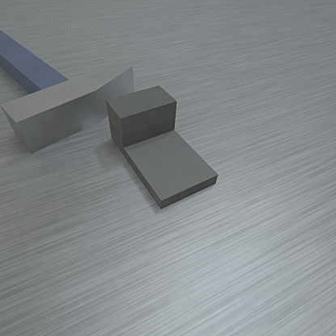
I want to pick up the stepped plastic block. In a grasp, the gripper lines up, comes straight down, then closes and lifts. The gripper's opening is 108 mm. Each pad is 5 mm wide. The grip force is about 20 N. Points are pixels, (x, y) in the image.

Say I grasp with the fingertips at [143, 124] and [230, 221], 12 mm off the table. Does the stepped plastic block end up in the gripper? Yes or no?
No
